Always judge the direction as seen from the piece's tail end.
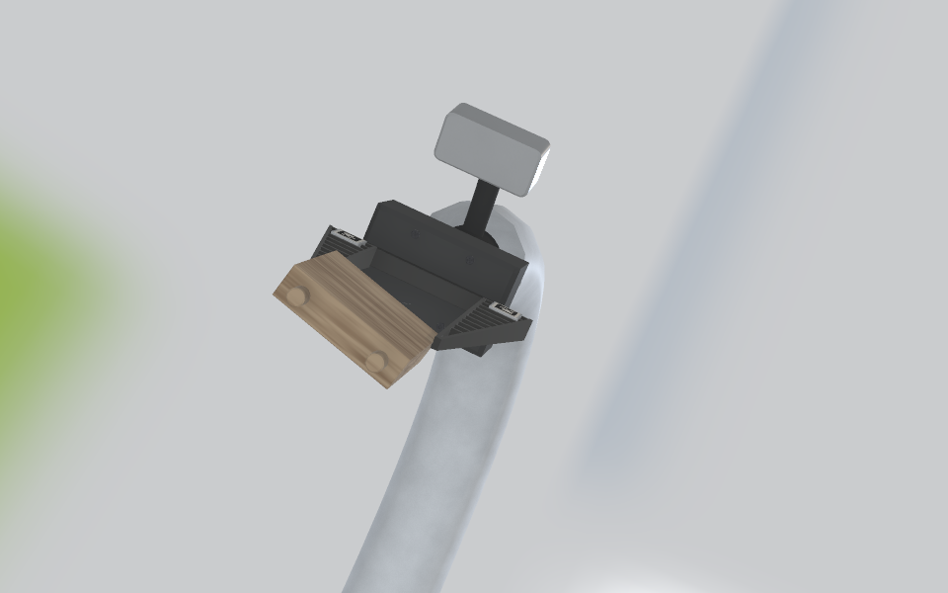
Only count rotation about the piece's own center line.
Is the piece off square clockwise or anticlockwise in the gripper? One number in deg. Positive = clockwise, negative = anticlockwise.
-15
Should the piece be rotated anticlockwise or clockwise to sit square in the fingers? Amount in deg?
15° clockwise
